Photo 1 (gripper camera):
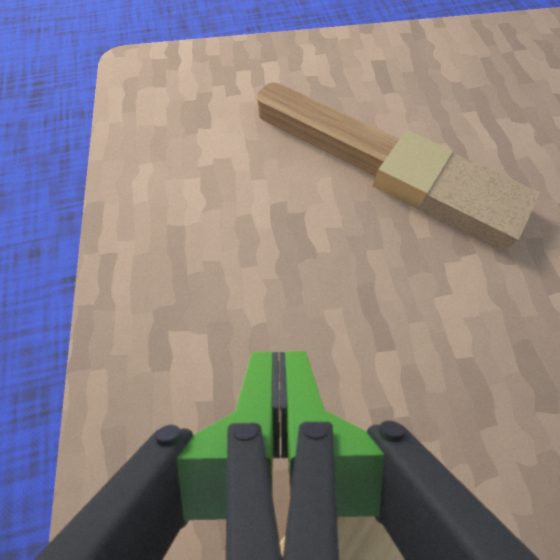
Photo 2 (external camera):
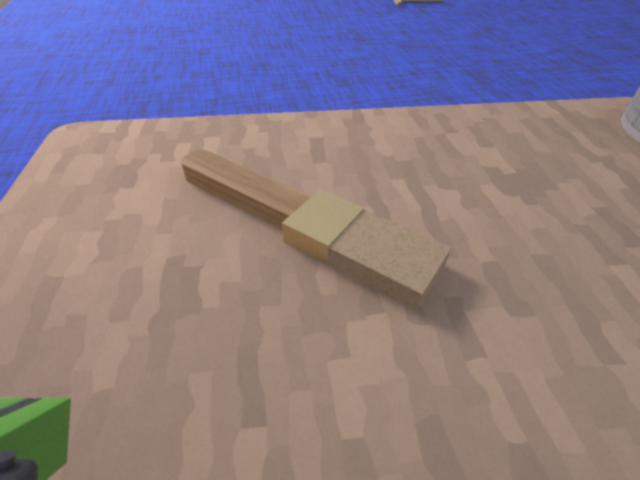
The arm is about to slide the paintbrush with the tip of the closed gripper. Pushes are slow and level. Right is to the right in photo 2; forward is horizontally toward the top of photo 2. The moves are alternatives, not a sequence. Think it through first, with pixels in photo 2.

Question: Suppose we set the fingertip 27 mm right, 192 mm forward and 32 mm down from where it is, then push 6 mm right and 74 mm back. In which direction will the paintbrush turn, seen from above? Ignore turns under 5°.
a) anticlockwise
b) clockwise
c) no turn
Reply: Center of mass: (306, 217)
Path: (256, 134) to (251, 209)
Looking along the push, its line passes 27 mm right of the center of mass.
Pushing on the right turns it counterclockwise.
Answer: a

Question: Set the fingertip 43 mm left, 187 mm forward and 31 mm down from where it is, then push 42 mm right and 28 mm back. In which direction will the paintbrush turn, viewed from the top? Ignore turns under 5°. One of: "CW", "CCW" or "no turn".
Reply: Center of mass: (306, 217)
Path: (143, 136) to (200, 161)
Looking along the push, its line passes 3 mm left of the center of mass.
That leaves almost no lever to turn it.
Answer: no turn
